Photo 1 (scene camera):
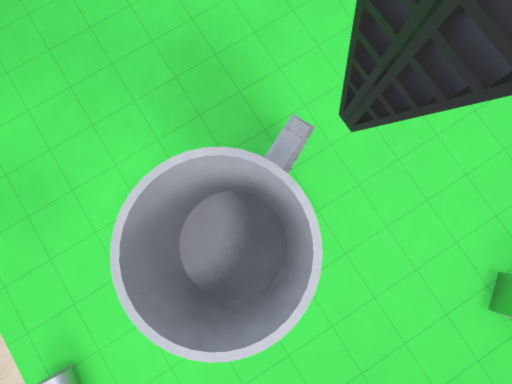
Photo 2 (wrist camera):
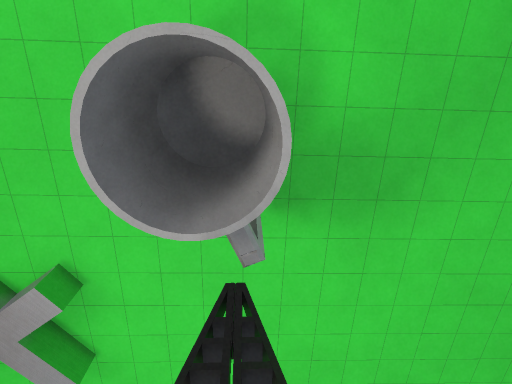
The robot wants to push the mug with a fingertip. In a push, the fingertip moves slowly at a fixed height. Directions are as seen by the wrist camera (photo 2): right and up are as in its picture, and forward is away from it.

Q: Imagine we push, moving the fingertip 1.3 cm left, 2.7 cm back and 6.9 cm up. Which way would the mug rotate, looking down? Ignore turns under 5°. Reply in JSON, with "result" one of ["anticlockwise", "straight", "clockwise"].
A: {"result": "straight"}
